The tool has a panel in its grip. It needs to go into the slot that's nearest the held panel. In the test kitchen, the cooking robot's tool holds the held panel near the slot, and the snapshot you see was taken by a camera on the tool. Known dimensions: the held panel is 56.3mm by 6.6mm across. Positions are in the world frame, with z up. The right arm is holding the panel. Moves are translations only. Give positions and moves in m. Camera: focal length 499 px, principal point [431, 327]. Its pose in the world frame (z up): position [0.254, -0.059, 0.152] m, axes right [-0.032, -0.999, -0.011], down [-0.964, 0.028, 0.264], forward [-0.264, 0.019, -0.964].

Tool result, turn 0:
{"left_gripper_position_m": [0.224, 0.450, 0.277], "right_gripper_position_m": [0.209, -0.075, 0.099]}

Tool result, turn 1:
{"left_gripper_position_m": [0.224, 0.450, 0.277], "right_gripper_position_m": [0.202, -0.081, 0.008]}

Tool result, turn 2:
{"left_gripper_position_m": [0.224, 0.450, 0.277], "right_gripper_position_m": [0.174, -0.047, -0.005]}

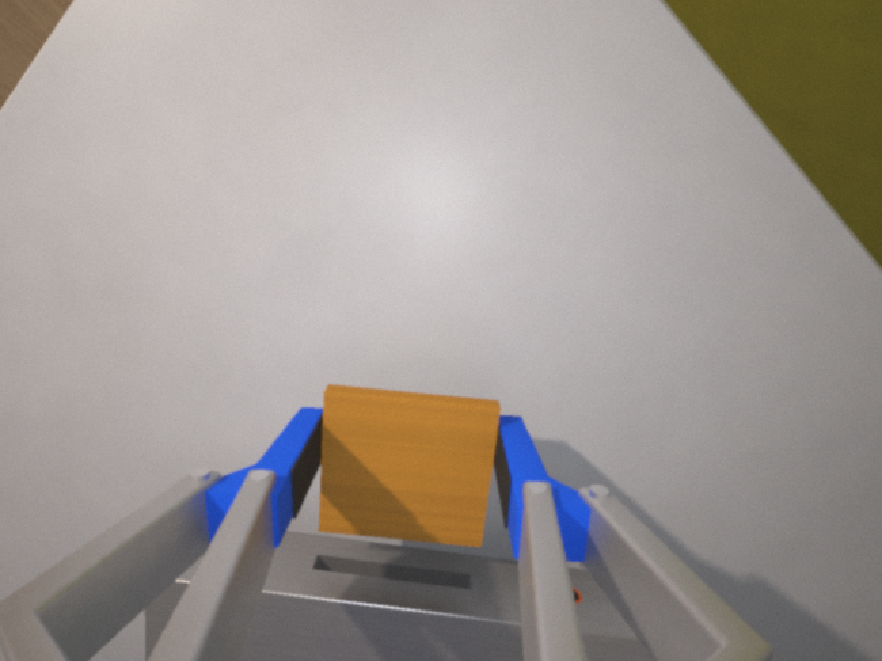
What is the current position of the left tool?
[0.224, 0.450, 0.277]
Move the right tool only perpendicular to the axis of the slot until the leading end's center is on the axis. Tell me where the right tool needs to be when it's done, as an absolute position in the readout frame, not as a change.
[0.174, -0.046, -0.006]
